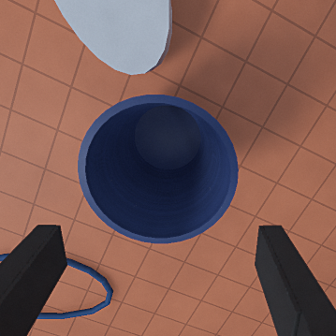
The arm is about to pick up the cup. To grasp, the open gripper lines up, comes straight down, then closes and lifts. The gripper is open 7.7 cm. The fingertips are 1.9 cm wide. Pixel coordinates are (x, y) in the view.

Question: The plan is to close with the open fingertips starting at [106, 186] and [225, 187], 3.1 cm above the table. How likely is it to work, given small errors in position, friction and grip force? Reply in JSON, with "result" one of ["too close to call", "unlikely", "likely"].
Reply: {"result": "too close to call"}
